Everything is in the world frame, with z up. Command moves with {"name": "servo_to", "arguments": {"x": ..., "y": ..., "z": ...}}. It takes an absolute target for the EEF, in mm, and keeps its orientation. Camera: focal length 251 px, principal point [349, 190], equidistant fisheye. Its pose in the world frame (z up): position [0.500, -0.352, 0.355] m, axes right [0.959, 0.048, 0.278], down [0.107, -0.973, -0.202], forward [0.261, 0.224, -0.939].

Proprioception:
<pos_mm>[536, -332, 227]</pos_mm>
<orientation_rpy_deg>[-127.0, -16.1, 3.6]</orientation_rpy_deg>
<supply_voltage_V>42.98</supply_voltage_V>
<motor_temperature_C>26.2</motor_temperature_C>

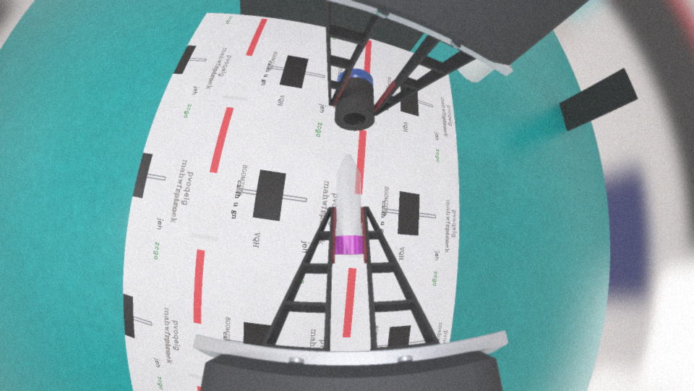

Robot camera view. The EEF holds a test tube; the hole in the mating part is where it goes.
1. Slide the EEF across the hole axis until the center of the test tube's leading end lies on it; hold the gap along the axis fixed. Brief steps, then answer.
Now at [536, -332, 227]
Move by [4, 0, 0]
x: 536 + 4 = 540
y: -332 + 0 = -332
z: 227 + 0 = 227
So: {"name": "servo_to", "arguments": {"x": 540, "y": -332, "z": 227}}
